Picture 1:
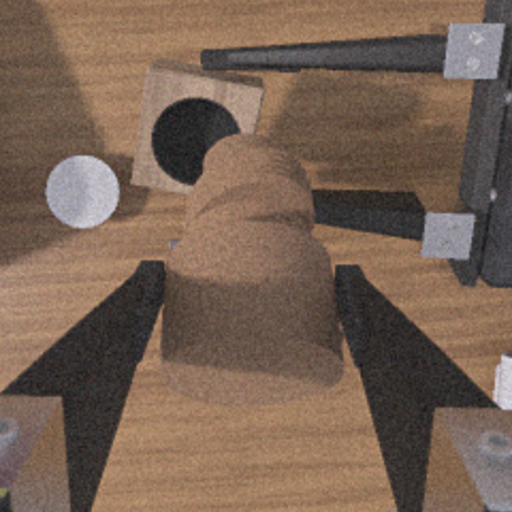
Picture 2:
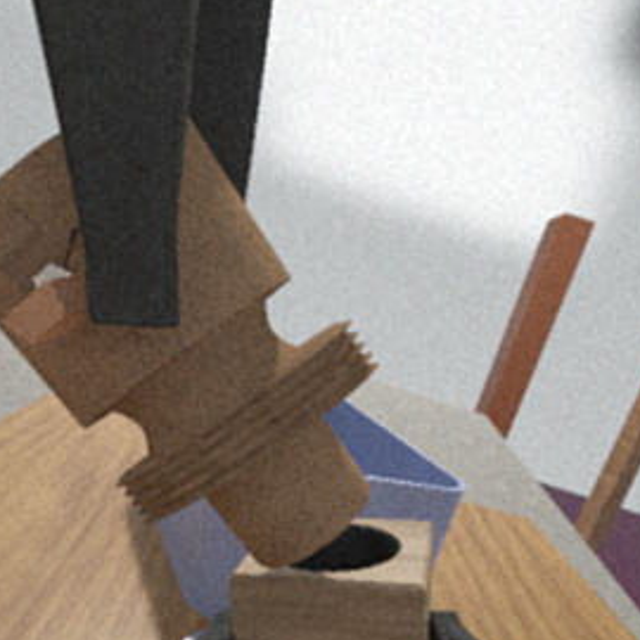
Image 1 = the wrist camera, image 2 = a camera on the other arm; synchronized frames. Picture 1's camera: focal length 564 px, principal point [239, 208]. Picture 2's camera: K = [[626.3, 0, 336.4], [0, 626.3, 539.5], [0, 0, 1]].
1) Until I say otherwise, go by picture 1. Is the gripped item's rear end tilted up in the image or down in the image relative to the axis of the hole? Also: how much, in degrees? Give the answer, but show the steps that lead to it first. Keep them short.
Tip at [246, 161]
50 mm back along its center line: [249, 294]
If it were straight, that would be at [247, 214]
The difference has a component of 92.5 px down in the image
At about 3.43 px/mm, that's 92.5 / 3.43 = 27.0 mm
Its rear end leans asin(27.0 / 50) = 33° that way, so its tip points up in the image
So: 33 degrees down
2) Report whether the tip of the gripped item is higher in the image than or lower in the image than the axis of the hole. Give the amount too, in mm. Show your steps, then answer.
Tip at [246, 161], hole at [196, 142]
Gap along the axis ≈ 11.2 mm
Pushed straight in, it lands at [245, 153]
Its miss has a component of 10.6 px down in the image
Scale that way ≈ 2.78 px/mm
Offset = 10.6 / 2.78 = 3.8 mm
So: 3.8 mm lower
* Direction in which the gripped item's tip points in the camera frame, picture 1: [-0.01, -0.79, 0.61]
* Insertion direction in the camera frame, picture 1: [0.01, -0.34, 0.94]
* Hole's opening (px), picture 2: [334, 545]
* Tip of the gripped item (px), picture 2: [315, 526]
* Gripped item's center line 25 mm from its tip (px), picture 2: [242, 427]
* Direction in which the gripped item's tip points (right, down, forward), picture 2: [0.56, 0.76, 0.32]
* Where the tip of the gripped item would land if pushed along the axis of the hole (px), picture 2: [317, 575]
